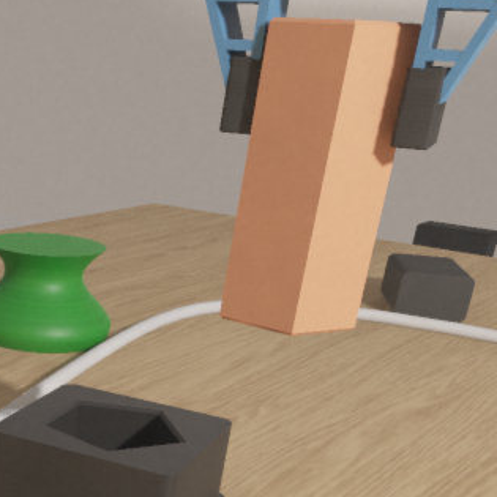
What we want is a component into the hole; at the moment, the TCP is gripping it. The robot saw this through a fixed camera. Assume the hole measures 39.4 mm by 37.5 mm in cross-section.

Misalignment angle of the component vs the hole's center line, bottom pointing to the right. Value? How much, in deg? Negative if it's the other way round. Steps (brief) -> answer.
Bottom at (283, 319)
50 mm back along its center line: (321, 127)
If it were straight, that would be at (321, 127)
The difference has a component of 0.0 px to the left
At about 4.13 px/mm, that's 0.0 / 4.13 = 0.0 mm
Its rear end leans asin(0.0 / 50) = 0° that way
Final answer: 0
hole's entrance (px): (114, 424)

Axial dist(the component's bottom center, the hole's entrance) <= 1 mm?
no
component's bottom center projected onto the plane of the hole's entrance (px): (260, 434)
